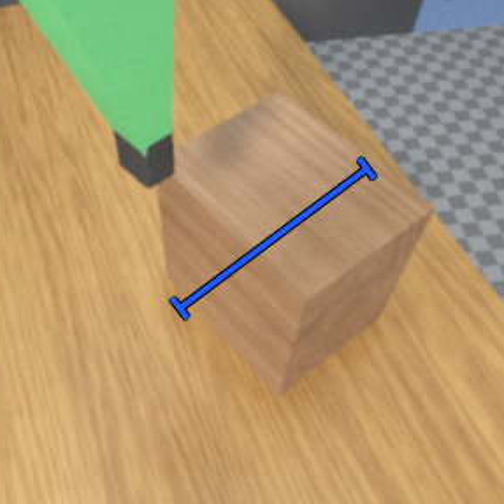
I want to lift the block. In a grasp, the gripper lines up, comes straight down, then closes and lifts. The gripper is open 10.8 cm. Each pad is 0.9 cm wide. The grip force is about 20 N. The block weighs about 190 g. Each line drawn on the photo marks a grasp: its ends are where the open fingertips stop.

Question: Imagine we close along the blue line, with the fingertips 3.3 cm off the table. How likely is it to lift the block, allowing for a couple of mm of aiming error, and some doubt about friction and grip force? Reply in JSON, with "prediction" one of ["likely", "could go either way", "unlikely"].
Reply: {"prediction": "likely"}
